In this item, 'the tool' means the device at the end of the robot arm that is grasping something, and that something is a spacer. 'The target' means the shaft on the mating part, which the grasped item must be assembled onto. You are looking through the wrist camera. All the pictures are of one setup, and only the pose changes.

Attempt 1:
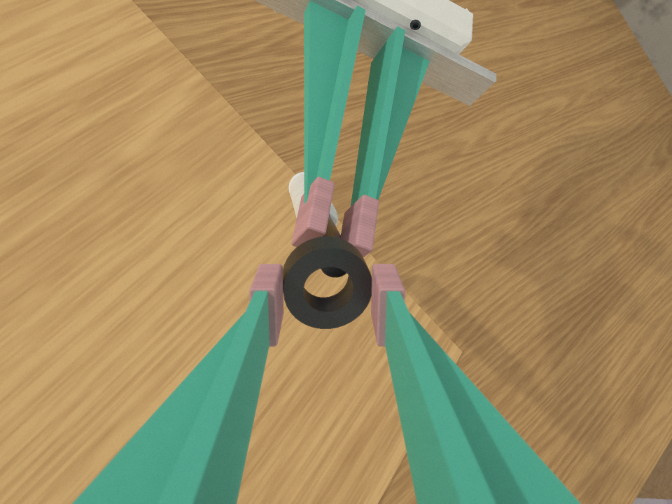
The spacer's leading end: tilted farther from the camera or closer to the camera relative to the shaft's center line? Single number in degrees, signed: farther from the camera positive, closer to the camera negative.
-5
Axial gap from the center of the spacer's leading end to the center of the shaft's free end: 9.4 mm

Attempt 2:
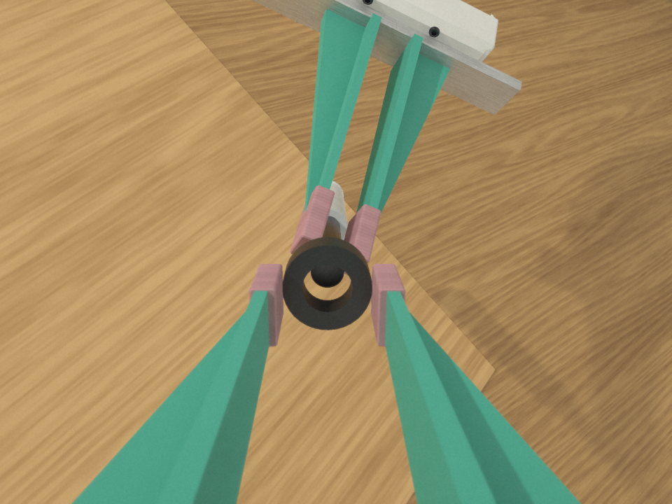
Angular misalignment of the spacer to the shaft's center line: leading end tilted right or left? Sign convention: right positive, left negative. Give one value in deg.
0
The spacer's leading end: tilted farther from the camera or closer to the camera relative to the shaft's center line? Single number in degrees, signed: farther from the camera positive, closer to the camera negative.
0
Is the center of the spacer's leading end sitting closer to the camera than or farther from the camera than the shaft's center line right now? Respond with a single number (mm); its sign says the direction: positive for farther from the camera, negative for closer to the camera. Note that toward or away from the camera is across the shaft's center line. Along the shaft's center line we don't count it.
0.0
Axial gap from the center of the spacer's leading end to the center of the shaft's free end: 6.3 mm

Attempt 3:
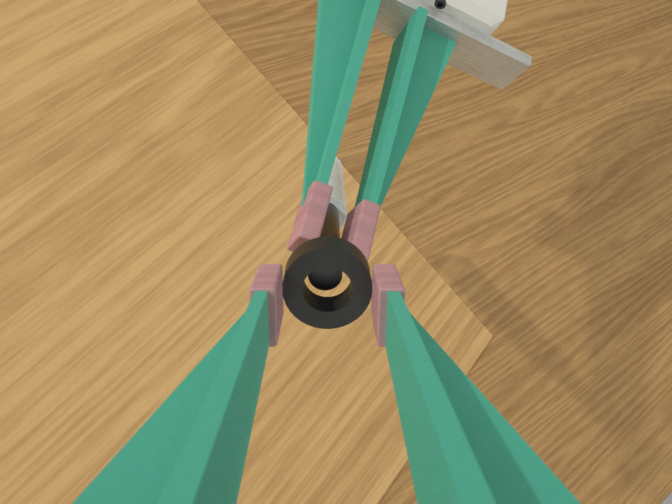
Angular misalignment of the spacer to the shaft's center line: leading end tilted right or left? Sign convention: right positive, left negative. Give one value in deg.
0
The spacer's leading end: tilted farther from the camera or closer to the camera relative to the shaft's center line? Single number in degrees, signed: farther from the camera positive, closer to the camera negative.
0
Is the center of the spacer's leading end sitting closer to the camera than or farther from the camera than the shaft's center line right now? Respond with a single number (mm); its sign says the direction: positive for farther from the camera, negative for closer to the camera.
-0.6
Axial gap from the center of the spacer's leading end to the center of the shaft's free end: 1.8 mm

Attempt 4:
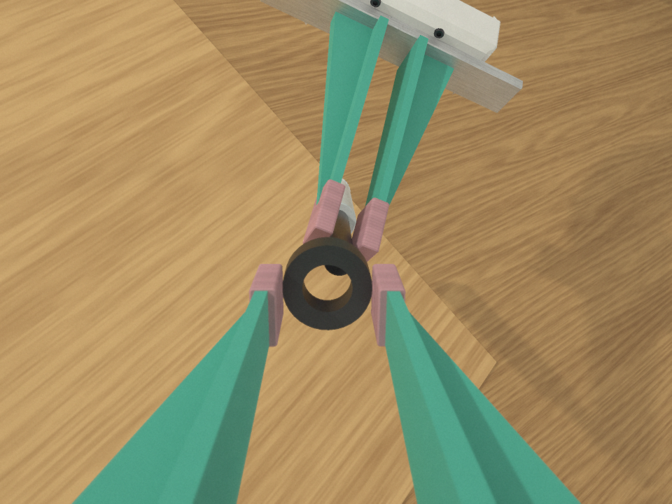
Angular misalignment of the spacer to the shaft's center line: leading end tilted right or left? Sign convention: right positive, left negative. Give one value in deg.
0
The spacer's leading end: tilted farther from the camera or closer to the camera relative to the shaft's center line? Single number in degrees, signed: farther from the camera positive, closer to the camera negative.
0
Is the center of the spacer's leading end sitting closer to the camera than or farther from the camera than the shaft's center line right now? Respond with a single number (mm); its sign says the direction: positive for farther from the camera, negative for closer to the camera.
+0.4
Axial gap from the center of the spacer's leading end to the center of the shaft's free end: 17.5 mm

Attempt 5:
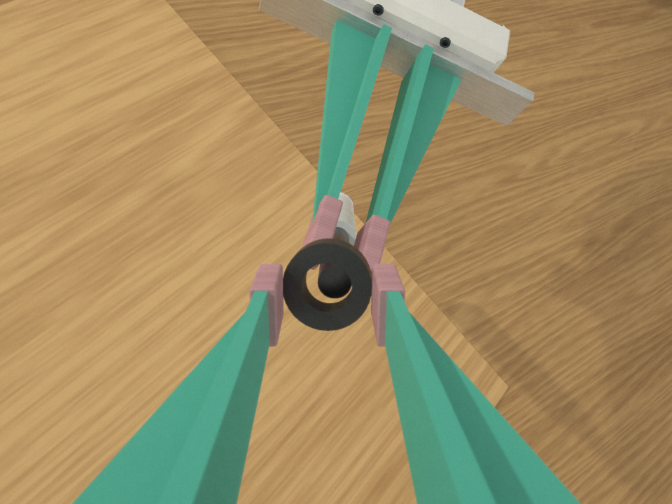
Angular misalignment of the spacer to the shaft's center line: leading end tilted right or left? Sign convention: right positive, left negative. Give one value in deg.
+4
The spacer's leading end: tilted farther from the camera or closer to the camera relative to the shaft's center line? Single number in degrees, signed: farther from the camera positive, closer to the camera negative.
+5
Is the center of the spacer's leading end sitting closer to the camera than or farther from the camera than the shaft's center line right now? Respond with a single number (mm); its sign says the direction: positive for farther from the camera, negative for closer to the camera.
-1.2
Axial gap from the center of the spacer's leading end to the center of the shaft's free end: 1.6 mm

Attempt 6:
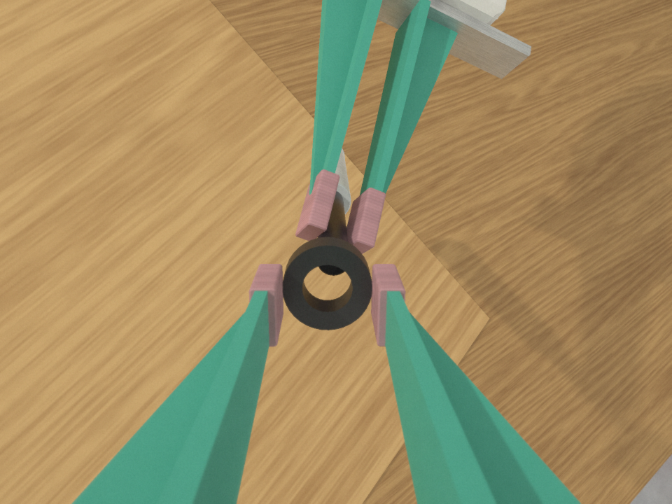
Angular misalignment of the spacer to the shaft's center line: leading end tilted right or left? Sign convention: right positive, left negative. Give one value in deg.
0
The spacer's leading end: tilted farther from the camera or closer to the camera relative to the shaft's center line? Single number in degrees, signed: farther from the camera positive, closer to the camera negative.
+8
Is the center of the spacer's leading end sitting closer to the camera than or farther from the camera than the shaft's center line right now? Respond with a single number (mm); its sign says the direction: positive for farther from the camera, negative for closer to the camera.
+1.1
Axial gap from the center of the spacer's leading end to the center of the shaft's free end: 10.7 mm

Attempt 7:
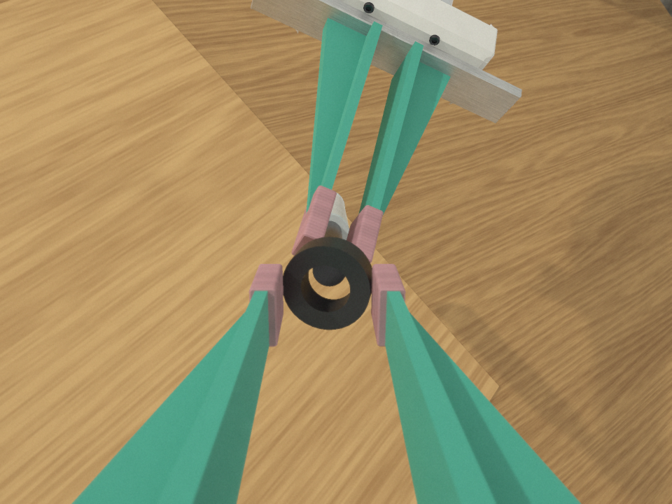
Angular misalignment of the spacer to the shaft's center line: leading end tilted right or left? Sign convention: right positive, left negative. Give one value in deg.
+12
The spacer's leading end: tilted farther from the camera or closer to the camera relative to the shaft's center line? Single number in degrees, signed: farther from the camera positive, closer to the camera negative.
-5
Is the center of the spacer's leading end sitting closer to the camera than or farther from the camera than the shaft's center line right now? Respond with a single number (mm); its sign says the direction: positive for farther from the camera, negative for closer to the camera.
+1.4
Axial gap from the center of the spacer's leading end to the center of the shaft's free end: 4.1 mm

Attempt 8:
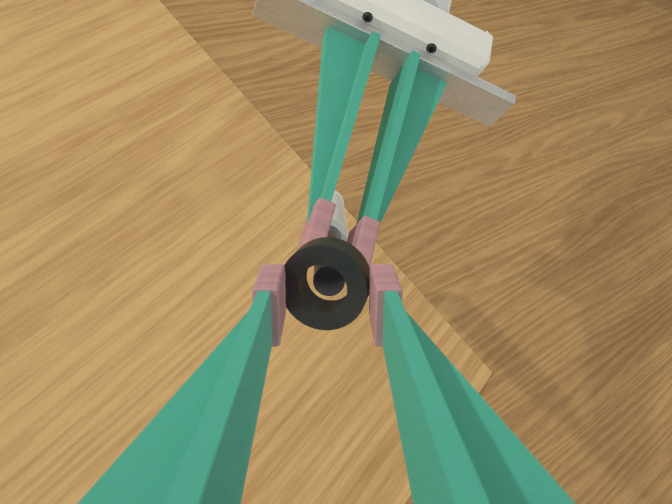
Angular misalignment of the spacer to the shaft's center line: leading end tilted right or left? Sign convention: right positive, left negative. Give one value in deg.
+13
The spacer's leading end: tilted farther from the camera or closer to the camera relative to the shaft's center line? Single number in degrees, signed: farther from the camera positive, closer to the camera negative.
0
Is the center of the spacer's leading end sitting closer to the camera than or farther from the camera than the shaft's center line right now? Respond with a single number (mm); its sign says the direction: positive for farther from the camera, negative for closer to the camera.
-6.2
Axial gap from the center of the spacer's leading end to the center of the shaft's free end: 14.5 mm
